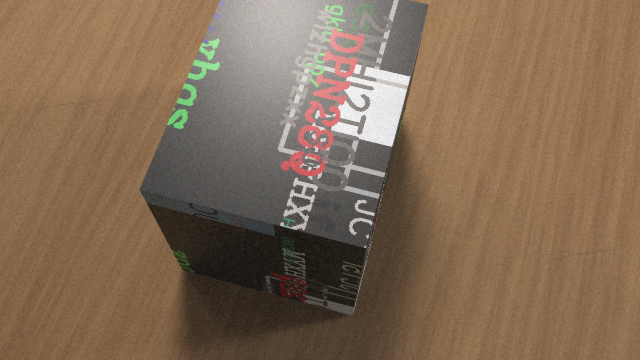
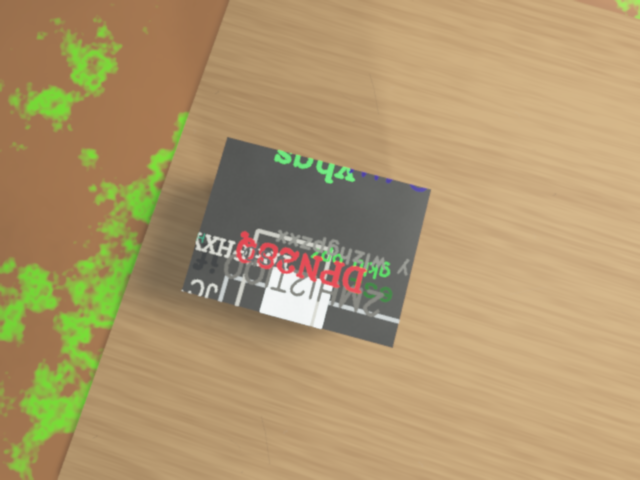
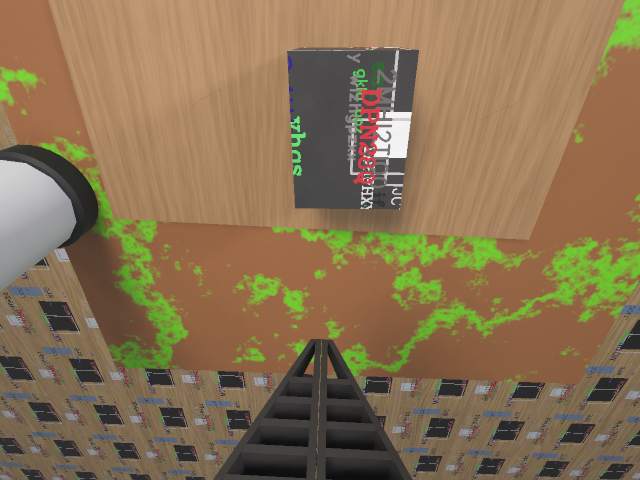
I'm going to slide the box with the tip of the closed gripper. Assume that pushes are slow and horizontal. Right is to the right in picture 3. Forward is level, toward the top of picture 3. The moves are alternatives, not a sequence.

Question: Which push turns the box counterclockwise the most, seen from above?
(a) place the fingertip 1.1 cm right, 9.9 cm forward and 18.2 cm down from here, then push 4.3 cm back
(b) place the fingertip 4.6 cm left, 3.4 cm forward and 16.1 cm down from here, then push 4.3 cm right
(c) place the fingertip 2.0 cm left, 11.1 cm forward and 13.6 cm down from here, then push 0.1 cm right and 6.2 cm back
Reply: (c)
